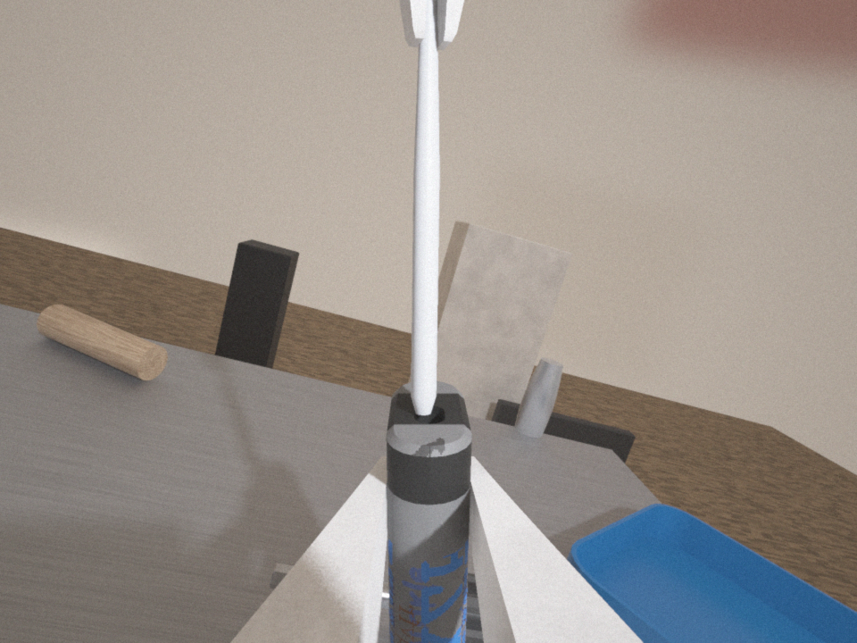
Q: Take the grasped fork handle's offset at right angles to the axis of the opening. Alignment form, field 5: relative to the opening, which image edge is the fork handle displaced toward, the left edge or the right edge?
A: Left edge
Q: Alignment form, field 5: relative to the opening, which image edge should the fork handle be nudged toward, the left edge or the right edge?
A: Right edge
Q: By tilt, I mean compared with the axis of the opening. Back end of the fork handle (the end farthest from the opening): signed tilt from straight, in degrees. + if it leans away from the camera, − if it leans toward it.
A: 9°
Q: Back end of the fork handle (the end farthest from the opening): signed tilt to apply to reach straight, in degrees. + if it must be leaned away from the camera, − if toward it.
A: -9°
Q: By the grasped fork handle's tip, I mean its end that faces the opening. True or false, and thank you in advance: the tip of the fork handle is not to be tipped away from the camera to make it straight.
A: False
